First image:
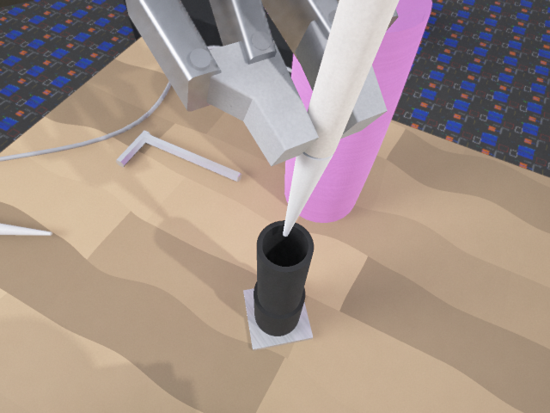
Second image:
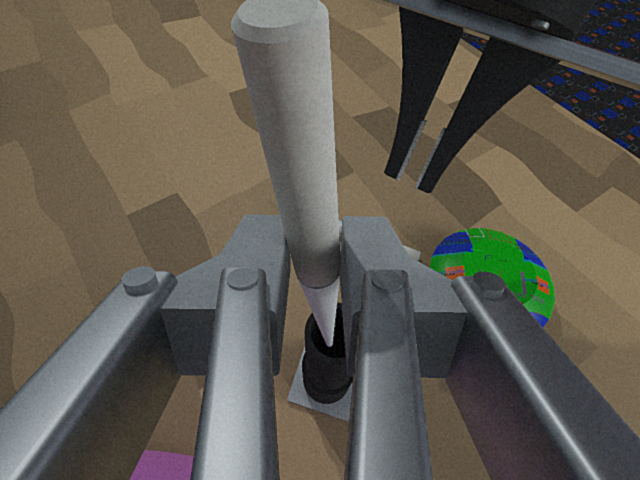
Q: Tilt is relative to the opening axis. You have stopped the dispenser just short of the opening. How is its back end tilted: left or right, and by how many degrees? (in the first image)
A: Right, 6°

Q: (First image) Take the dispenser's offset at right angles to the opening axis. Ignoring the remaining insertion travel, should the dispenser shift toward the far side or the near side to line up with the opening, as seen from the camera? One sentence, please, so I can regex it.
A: It should shift toward the near side.

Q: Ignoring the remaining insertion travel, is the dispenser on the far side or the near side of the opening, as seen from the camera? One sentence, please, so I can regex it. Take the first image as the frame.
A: It is on the far side.
